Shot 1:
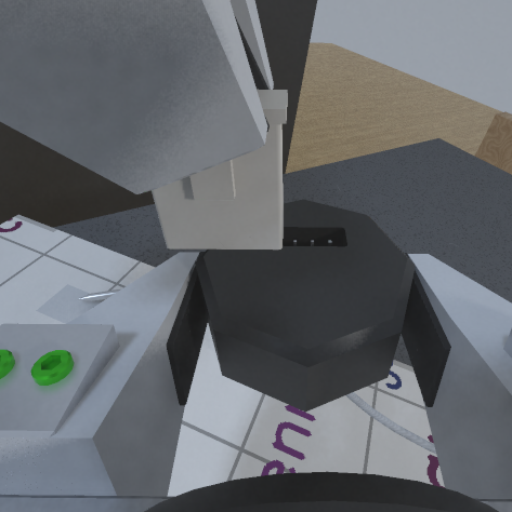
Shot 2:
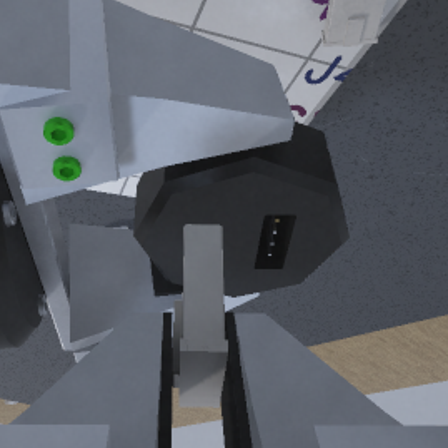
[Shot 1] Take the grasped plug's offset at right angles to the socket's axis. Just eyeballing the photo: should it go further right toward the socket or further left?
It should go further right.
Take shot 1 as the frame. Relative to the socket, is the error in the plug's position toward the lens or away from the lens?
Toward the lens
